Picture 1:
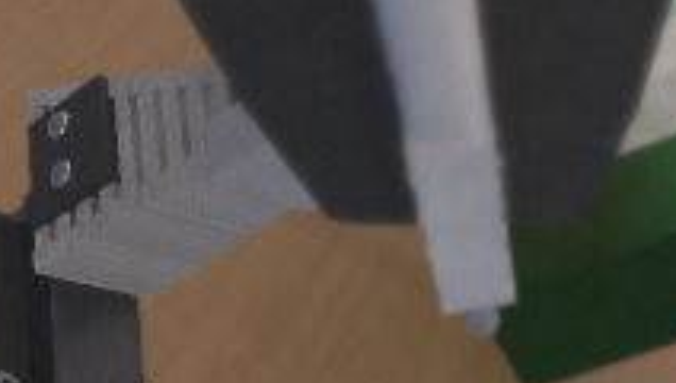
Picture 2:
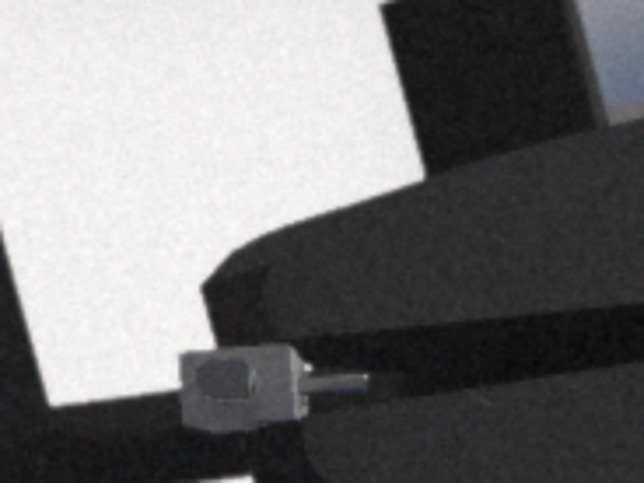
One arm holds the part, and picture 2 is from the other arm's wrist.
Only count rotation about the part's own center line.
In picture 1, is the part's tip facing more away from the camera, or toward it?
Away
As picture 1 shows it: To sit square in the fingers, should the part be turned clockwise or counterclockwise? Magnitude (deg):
Clockwise, 11°
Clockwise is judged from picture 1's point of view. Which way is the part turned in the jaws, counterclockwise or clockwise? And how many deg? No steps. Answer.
Counterclockwise, 11°
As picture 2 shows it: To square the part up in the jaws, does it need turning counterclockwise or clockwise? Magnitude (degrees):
Counterclockwise, 11°
